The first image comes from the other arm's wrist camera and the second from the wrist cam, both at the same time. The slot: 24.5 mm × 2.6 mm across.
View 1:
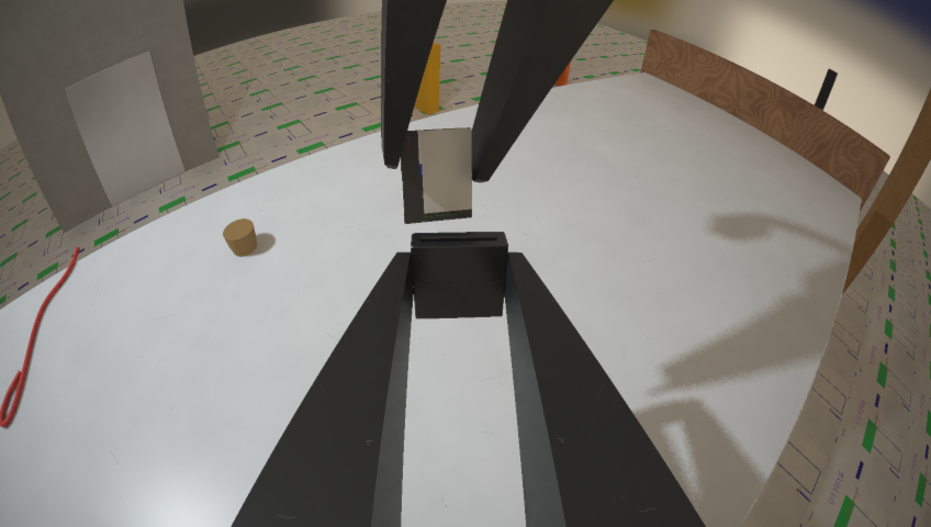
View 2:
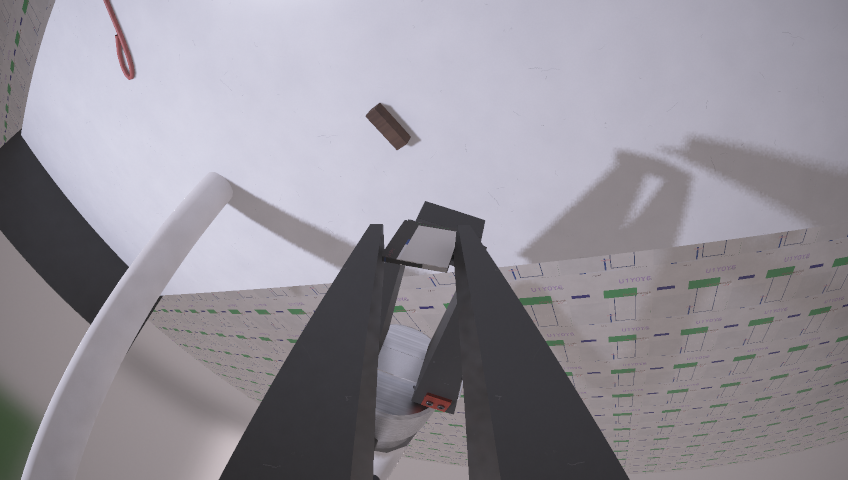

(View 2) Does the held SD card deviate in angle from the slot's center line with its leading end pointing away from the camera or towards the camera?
Away

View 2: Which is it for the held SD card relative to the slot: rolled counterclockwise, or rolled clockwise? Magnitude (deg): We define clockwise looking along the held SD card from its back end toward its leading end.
10° counterclockwise

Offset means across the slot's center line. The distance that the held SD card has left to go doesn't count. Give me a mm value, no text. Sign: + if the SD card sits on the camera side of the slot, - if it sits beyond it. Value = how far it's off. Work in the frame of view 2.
12.4

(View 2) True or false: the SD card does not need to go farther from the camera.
False

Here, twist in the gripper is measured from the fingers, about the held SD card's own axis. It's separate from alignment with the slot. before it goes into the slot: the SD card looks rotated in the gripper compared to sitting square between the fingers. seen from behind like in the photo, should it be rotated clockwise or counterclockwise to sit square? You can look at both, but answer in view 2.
counterclockwise

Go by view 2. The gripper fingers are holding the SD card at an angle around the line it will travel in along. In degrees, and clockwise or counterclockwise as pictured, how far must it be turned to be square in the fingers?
3 degrees, counterclockwise

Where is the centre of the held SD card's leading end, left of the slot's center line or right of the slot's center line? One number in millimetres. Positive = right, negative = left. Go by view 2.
-7.4
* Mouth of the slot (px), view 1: (459, 238)
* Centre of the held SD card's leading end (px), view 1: (438, 220)
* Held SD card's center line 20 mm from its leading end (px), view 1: (436, 164)
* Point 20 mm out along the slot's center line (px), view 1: (459, 181)
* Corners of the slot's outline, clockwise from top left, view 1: (421, 237), (495, 236), (496, 240), (421, 241)
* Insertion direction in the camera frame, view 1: [-0.03, 0.82, 0.57]
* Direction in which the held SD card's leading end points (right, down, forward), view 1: [0.01, 0.90, 0.44]
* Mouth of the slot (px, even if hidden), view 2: (440, 253)
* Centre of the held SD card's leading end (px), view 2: (432, 226)
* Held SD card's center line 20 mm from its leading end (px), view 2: (421, 248)
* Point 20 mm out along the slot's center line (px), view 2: (430, 283)
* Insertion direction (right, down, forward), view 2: [0.22, -0.58, 0.78]
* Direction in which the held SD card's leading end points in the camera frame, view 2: [0.21, -0.46, 0.86]
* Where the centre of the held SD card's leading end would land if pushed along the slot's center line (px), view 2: (432, 225)
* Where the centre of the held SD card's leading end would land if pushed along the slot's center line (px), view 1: (438, 220)

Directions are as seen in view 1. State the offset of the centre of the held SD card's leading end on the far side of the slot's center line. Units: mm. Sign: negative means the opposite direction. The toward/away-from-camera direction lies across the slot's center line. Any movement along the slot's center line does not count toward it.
+12.6

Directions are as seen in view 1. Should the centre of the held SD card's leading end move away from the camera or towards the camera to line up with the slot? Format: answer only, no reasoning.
Towards
